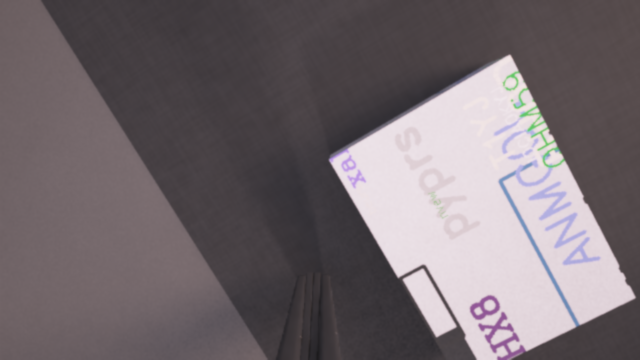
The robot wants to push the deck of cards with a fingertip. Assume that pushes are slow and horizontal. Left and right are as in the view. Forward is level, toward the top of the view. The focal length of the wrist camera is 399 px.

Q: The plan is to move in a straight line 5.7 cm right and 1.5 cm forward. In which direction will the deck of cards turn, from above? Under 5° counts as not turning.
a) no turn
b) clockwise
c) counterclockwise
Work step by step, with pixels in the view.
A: The push goes from (314, 286) to (481, 247).
In the view, it goes mostly right.
The center of mass is at (474, 222).
The push's line passes below the center of mass.
Pushing right, below the center of mass, turns it counterclockwise.
Answer: c

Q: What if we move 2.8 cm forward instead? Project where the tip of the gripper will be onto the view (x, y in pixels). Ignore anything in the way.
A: (314, 208)
